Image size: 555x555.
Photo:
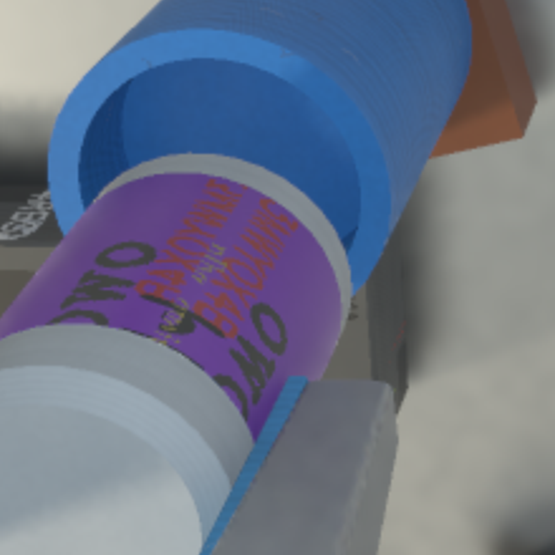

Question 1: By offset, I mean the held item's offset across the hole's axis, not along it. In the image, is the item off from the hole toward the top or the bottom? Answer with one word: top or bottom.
bottom
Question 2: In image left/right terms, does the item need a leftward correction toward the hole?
Yes
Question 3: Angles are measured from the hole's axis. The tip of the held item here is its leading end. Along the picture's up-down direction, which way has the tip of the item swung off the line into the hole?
Upward
